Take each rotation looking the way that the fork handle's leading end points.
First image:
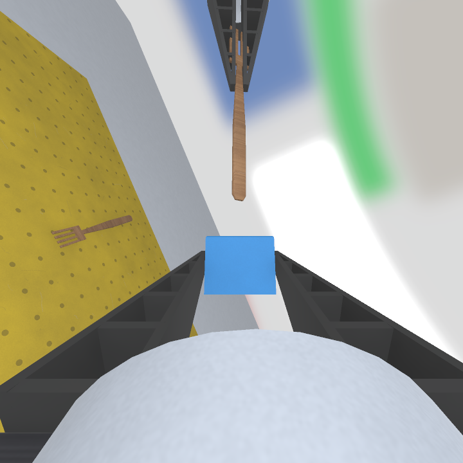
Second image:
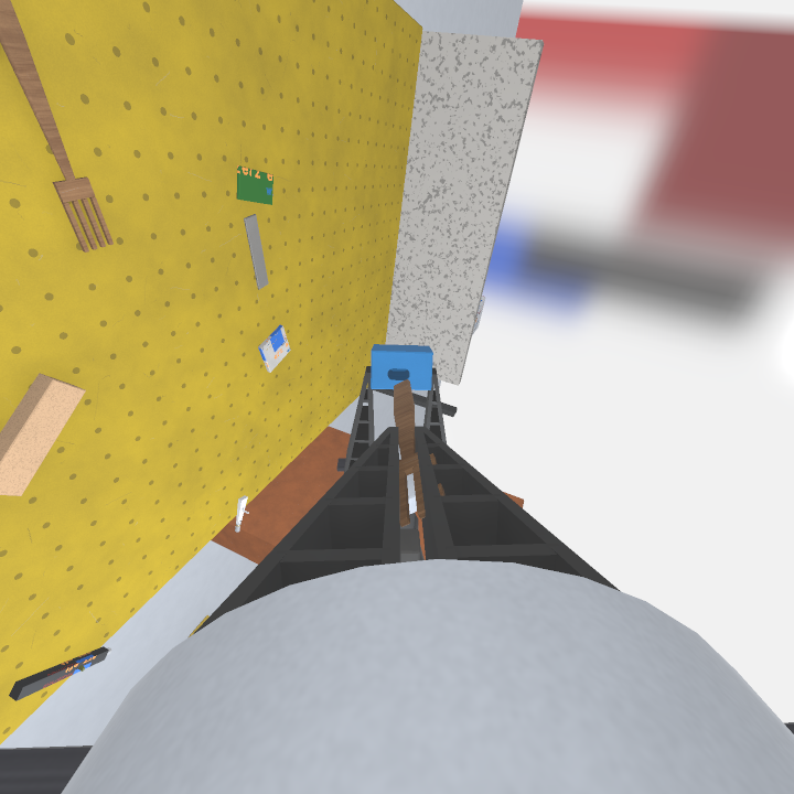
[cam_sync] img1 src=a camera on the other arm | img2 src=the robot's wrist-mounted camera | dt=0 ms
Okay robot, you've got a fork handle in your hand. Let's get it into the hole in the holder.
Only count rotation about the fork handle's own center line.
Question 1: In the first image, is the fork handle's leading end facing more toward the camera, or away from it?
Toward
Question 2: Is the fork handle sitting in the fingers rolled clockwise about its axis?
No
